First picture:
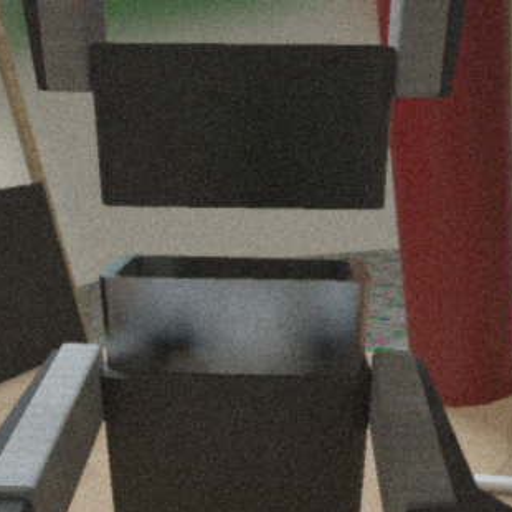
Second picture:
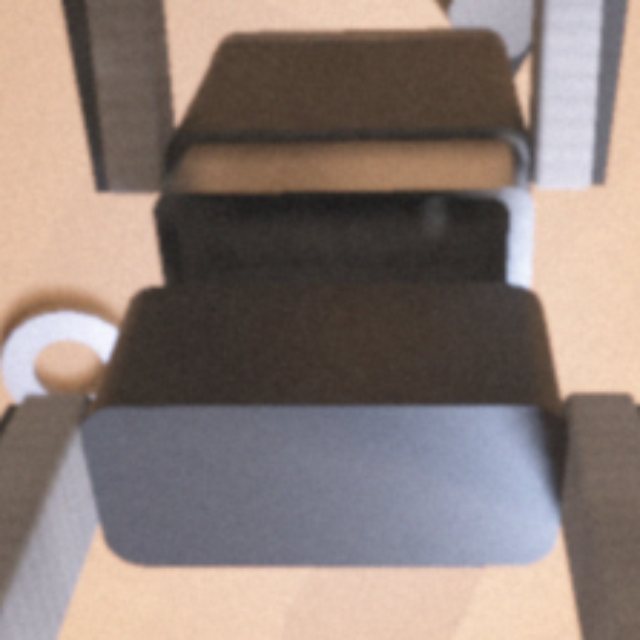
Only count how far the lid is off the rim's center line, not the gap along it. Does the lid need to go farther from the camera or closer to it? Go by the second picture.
Closer to the camera, by 8 mm.

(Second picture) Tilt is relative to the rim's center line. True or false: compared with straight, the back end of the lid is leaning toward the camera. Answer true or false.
false
